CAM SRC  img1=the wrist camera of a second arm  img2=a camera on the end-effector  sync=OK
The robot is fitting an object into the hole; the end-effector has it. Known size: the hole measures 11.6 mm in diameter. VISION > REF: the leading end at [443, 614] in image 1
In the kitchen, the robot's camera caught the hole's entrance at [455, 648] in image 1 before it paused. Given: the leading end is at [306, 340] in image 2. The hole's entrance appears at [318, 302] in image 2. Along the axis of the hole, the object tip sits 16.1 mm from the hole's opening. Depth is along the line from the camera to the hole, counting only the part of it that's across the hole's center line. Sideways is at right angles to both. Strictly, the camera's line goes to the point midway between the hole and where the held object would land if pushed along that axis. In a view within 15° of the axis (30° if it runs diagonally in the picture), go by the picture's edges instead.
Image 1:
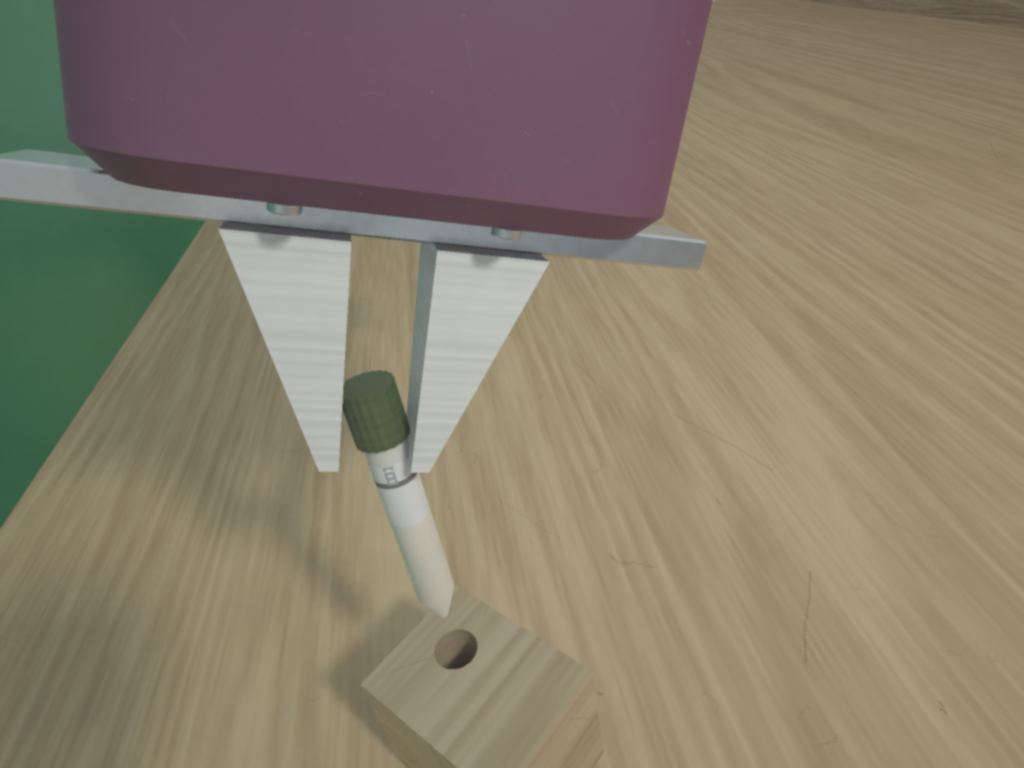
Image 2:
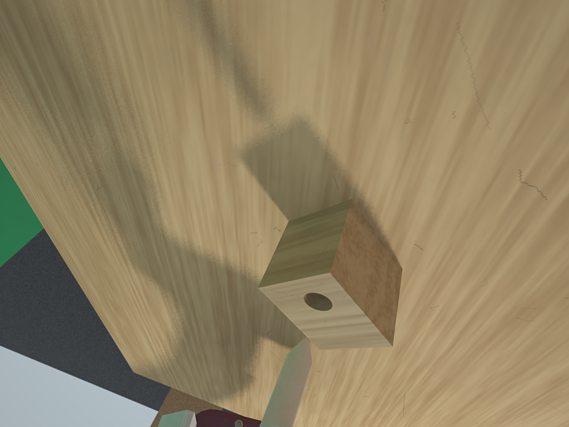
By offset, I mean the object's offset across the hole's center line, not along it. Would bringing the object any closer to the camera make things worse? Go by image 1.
Yes
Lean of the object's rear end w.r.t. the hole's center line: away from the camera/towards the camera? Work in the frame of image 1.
Away
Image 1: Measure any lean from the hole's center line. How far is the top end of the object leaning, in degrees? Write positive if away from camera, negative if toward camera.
+7°
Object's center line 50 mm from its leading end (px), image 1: [387, 448]
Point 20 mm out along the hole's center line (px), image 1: [439, 601]
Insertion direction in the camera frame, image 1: [0.15, 0.81, 0.57]
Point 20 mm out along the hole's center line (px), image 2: [303, 348]
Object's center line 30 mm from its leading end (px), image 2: [277, 423]
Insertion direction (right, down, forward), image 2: [0.32, -0.66, 0.68]
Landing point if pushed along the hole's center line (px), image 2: [317, 303]
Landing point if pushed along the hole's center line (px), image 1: [456, 651]
